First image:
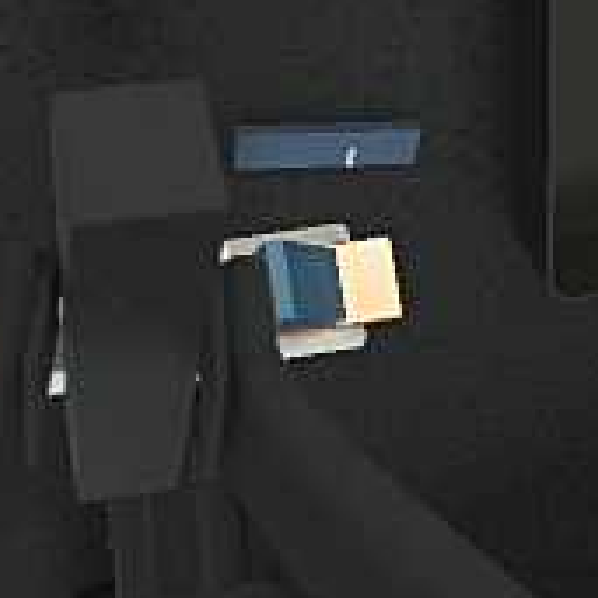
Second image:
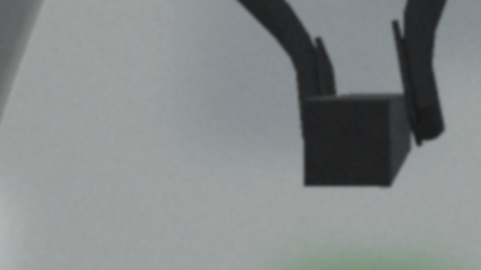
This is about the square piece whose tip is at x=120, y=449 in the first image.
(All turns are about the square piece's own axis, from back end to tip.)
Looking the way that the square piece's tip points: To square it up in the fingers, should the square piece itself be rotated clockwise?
Yes
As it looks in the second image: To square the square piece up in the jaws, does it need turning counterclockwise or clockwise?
Counterclockwise
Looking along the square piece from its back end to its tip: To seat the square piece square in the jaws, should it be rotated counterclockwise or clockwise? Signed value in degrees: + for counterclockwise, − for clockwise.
-11.8
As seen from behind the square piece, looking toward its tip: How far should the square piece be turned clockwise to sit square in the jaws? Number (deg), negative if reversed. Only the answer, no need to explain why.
11.8
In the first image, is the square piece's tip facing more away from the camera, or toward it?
Away
